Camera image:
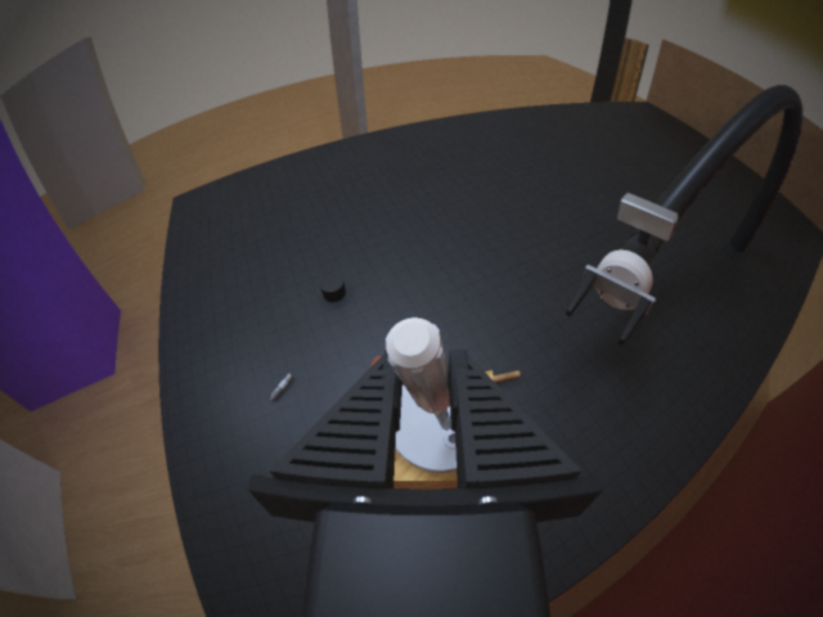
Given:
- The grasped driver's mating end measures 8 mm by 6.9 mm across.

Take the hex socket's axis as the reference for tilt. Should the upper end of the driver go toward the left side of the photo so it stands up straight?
No
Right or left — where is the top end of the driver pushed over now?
It is pushed over to the left.
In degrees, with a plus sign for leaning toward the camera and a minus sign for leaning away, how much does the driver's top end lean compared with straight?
+10°
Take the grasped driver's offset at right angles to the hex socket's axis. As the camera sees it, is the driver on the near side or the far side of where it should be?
the far side
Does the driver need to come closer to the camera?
Yes.
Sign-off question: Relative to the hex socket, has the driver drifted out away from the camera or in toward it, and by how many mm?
Out away from the camera, 2 mm
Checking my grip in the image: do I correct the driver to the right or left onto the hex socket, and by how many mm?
Right, 7 mm
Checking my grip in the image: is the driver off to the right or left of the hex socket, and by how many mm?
Left, 7 mm
